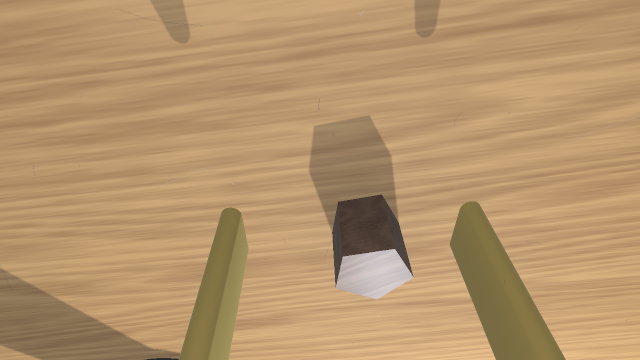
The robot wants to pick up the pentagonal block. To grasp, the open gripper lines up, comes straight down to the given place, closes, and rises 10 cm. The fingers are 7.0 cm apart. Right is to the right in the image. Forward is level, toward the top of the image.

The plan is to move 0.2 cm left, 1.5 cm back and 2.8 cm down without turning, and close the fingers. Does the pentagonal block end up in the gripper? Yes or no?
No

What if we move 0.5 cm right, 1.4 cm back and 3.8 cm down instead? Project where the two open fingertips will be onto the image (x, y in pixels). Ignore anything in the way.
(274, 192) and (432, 188)

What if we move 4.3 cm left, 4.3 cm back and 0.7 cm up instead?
(145, 324) and (324, 319)

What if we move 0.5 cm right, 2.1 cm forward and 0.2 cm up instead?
(251, 185) and (487, 179)
